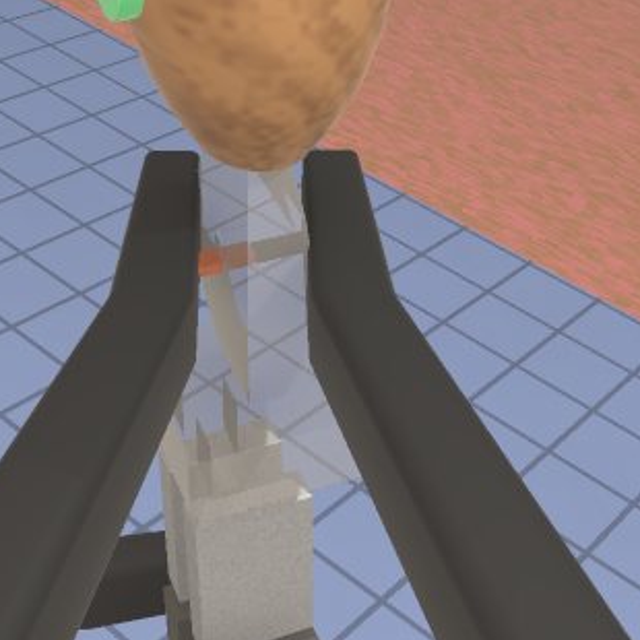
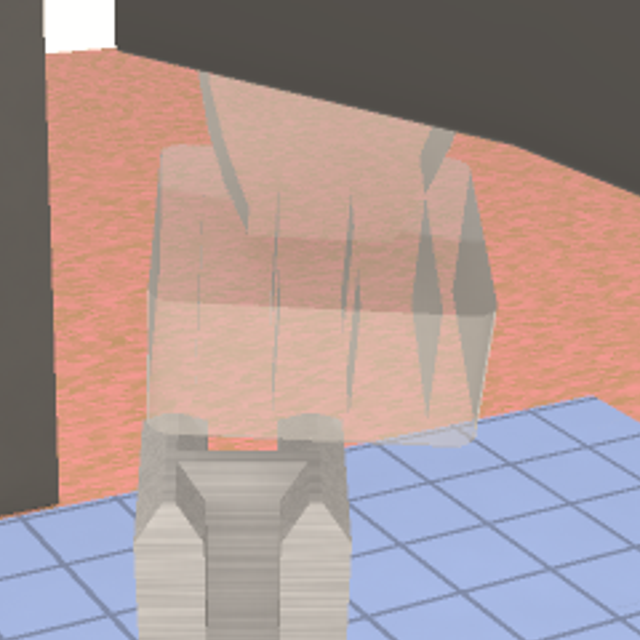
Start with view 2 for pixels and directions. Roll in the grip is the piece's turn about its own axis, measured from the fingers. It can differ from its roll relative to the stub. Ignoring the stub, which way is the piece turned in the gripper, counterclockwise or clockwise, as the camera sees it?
It's turned counterclockwise in the gripper.

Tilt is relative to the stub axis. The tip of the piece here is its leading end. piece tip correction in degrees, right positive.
3

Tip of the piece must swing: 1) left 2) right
2

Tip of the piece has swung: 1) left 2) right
1

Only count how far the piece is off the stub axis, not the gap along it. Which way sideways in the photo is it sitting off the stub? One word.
right

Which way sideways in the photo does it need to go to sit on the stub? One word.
left

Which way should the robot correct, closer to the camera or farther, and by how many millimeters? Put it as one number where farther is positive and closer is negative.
-1.2 mm

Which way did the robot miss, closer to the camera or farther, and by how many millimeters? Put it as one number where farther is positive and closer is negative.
+1.2 mm

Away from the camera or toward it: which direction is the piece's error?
Away from the camera.
